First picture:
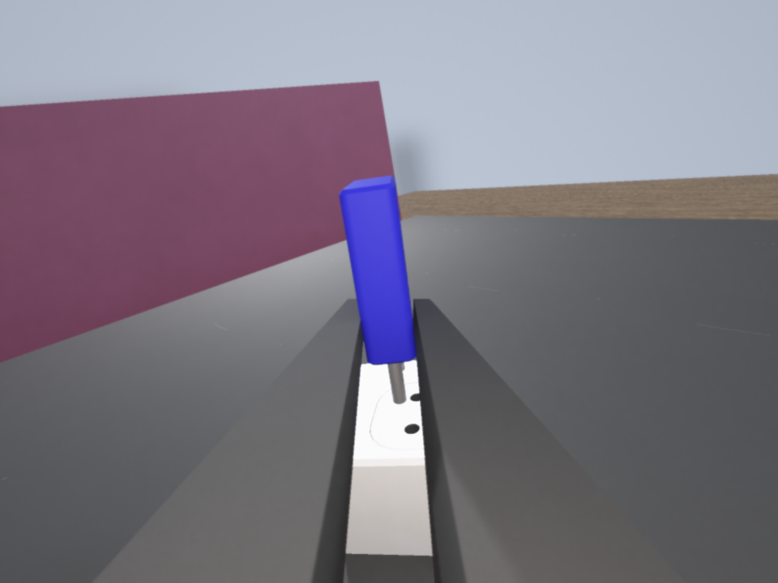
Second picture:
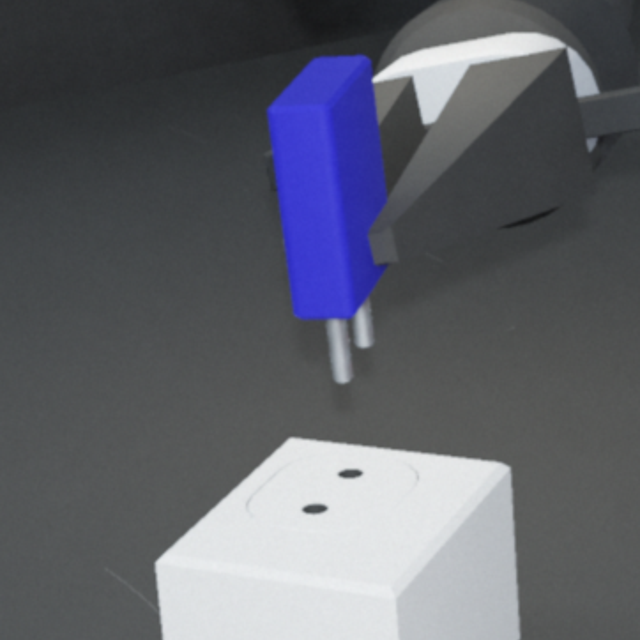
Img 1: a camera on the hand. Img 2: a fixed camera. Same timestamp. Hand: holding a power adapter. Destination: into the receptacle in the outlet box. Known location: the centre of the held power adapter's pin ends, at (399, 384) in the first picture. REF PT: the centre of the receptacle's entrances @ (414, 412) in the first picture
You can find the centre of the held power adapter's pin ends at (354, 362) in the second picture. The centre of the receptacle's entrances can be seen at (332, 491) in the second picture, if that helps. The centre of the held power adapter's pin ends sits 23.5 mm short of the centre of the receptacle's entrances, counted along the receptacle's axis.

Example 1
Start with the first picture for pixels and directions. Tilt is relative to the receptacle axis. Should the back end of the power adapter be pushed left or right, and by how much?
Left, 2°
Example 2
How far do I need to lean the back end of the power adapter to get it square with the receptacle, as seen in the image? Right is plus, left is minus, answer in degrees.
-2°
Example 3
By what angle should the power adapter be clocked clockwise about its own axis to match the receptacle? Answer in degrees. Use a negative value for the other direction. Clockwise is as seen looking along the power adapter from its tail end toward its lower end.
9
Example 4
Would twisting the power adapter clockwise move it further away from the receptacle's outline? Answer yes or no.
No
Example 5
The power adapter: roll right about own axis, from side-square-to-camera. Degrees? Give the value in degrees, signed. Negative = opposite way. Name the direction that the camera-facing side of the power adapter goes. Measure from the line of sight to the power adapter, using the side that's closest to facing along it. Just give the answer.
-4
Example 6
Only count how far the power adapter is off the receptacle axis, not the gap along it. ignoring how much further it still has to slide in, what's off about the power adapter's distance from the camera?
it's too close
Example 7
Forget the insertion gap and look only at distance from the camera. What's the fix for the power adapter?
Move it away from the camera.
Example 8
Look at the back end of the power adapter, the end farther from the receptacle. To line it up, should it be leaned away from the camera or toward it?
Toward it
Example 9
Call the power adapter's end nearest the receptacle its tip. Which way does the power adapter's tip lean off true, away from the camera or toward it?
Toward
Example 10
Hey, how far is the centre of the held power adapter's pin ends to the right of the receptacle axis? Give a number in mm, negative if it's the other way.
-3.4
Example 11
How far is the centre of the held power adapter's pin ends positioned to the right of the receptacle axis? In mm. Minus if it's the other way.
-3.4
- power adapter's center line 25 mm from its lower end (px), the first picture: (389, 313)
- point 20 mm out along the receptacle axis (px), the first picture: (406, 366)
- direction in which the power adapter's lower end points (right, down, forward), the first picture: [0.14, 0.94, 0.31]
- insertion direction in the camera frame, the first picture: [0.17, 0.92, 0.34]
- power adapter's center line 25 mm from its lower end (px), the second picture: (341, 255)
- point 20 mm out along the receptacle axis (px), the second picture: (326, 405)
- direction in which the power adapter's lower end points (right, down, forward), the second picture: [0.15, 0.94, 0.30]
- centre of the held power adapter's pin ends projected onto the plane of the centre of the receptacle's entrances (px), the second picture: (361, 460)
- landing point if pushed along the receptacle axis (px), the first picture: (410, 442)
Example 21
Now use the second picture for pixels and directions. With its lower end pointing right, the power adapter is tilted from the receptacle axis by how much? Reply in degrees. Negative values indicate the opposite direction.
3
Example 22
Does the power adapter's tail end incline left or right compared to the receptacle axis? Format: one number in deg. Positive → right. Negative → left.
-3
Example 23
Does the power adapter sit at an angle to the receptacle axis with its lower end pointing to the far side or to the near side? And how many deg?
1° to the far side
